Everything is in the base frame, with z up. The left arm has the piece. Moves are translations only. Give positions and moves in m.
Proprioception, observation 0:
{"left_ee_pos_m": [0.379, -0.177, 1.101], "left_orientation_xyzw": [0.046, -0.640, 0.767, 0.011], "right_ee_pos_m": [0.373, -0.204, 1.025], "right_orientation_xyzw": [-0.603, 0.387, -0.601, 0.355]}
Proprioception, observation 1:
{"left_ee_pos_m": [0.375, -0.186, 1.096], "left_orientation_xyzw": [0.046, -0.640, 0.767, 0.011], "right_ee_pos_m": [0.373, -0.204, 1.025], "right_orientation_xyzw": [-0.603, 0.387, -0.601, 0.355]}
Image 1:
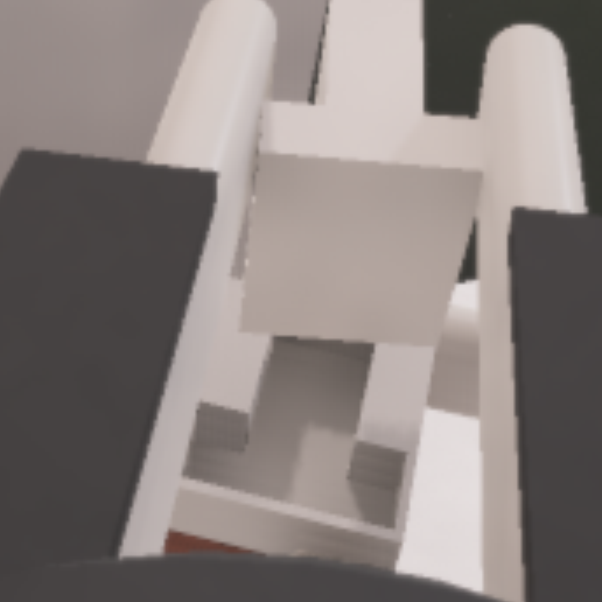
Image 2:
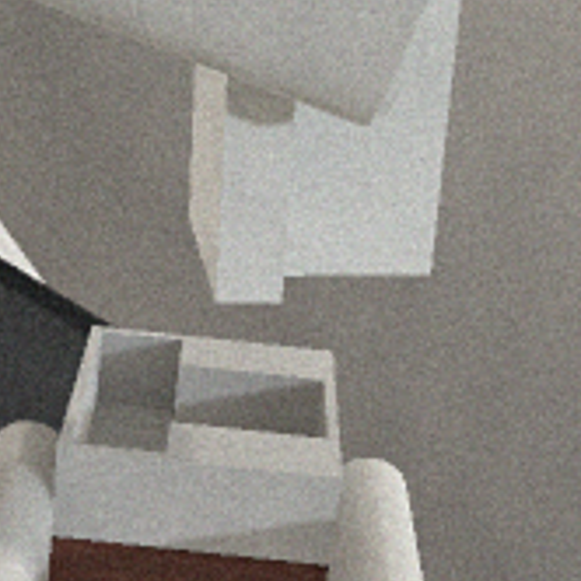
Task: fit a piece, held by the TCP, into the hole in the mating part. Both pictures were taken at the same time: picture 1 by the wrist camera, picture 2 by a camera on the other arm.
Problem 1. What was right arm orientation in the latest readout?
[-0.603, 0.387, -0.601, 0.355]
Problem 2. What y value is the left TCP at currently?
-0.186 m
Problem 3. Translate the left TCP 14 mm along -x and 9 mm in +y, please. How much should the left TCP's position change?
[-0.014, 0.009, 0.000]
